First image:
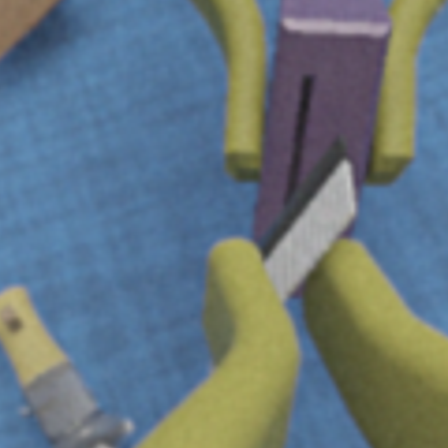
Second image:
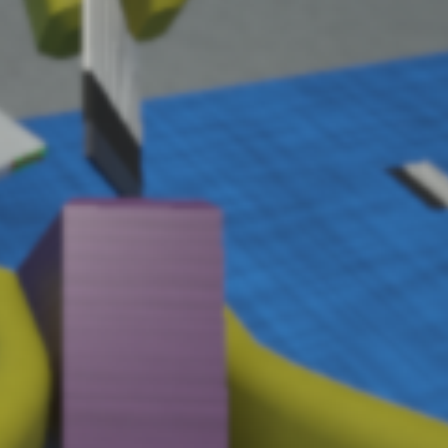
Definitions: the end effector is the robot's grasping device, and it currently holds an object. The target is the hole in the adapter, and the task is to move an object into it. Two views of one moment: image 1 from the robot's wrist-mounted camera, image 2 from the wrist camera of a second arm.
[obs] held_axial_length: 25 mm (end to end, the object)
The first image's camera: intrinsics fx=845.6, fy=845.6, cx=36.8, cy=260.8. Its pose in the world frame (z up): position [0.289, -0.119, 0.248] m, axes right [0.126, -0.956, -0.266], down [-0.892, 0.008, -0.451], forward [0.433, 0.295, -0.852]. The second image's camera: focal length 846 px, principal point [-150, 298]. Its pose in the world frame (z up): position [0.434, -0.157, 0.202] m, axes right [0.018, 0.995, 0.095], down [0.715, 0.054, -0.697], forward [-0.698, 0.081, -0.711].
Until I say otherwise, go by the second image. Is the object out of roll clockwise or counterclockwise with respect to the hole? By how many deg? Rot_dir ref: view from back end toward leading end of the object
26° clockwise

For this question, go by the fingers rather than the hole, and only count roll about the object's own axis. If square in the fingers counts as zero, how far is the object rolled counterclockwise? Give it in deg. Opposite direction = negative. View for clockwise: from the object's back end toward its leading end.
-26

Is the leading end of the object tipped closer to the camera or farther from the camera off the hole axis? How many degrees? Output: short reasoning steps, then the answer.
Leading end at [116, 190]
20 mm back along its center line: [115, 39]
If it were straight, that would be at [115, 39]
The difference has a component of 0.0 px closer to the camera
At about 3.49 px/mm, that's 0.0 / 3.49 = 0.0 mm
Its back end leans asin(0.0 / 20) = 0° that way
Final answer: 0°

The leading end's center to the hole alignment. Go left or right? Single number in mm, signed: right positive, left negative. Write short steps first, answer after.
Leading end at [116, 190], hole at [111, 247]
Gap along the axis ≈ 8.0 mm
Pushed straight in, it lands at [117, 253]
Its miss has a component of 6.1 px right
Scale that way ≈ 8.66 px/mm
Offset = 6.1 / 8.66 = 0.7 mm
Final answer: -0.7

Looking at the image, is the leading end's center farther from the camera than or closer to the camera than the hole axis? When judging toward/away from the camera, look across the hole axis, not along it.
Farther

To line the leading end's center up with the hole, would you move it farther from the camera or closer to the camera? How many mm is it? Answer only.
3.7 mm closer
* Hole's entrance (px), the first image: [294, 175]
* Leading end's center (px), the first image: [279, 218]
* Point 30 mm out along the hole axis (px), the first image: [293, 271]
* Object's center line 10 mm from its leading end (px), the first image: [277, 249]
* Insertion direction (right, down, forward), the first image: [0.26, -0.46, 0.85]
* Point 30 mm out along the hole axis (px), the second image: [109, 11]
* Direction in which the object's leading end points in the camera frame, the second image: [-0.04, 0.99, -0.15]
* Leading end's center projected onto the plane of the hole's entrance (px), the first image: [279, 196]
